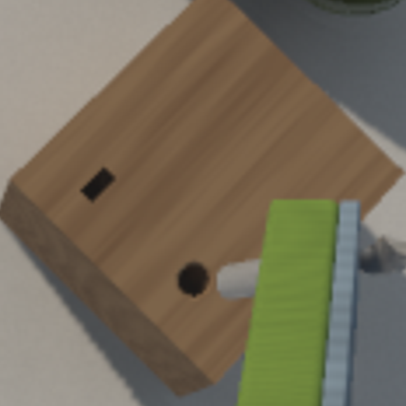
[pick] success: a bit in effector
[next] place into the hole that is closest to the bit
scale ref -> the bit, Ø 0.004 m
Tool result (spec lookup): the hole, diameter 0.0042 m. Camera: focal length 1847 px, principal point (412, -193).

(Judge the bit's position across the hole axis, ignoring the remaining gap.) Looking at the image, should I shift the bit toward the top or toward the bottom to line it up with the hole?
Shift it toward the top of the image.
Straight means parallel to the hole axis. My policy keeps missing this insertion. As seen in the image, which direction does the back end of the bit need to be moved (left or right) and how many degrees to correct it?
Left, 20 degrees
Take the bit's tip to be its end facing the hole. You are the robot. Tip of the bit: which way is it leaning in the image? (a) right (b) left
b
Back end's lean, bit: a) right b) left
a
